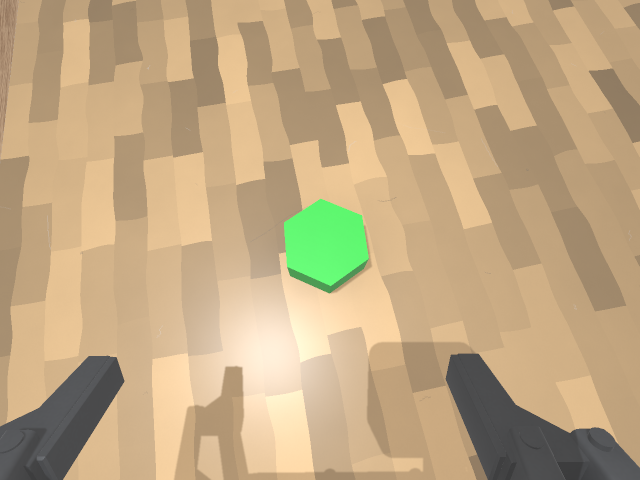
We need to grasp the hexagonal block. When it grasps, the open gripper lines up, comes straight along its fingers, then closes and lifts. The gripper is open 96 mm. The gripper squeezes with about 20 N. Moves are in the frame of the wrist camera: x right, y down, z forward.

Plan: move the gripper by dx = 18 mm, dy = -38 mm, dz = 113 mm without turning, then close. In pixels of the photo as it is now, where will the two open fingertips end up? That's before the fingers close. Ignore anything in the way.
(254, 240) and (409, 239)

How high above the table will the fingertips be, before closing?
19 mm

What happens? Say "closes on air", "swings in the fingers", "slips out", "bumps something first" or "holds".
holds

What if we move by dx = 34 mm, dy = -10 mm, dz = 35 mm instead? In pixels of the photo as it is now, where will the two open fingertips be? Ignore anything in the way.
(258, 311) and (501, 309)

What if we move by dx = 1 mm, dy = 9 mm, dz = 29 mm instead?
(168, 364) and (422, 362)
